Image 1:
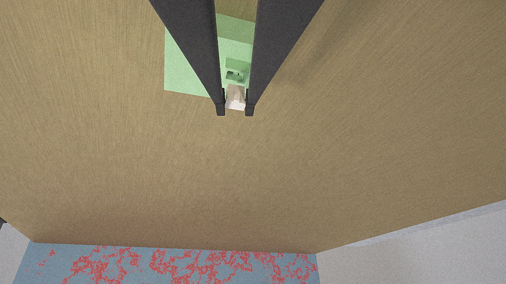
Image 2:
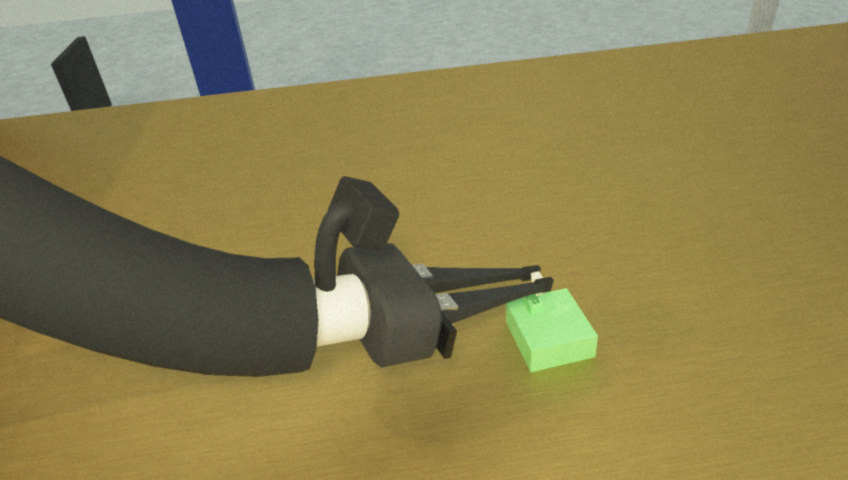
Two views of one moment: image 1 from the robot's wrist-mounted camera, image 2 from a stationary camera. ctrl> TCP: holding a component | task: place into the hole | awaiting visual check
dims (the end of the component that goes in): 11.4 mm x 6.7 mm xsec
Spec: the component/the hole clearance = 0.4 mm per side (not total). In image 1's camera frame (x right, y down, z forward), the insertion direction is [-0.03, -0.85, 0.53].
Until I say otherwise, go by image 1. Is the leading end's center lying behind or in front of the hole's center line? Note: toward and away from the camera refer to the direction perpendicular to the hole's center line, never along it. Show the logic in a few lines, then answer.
Image 1: leading end at (235, 88), hole at (235, 76)
Image 2: leading end at (537, 291), hole at (533, 299)
Let g be the gap along the axis, d the offset away from image 1's camera, and s the offset to the right in image 1
s ≈ 0.0 mm
In image 1 it looks 7.4 mm out along the axis: 0.69 g + 0.72 d = 7.4
In image 2 it looks 2.4 mm across the axis (right is positive): 0.82 d - 0.58 s = 2.4
Solving: g = 7.7 mm, d = 2.9 mm
Answer: Behind
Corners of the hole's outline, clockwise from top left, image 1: (227, 70), (245, 74), (242, 82), (225, 78)
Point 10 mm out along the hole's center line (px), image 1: (235, 87)
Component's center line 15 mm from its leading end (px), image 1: (235, 105)
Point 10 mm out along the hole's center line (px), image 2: (534, 290)
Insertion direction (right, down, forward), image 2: [0.07, 0.80, 0.59]
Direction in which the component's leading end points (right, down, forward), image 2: [0.07, 0.80, 0.59]
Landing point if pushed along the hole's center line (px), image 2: (536, 297)
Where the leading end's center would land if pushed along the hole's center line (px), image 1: (235, 79)
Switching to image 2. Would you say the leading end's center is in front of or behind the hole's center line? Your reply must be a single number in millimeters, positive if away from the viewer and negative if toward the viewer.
1.7
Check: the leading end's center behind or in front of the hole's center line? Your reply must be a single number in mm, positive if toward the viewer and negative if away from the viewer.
-1.7
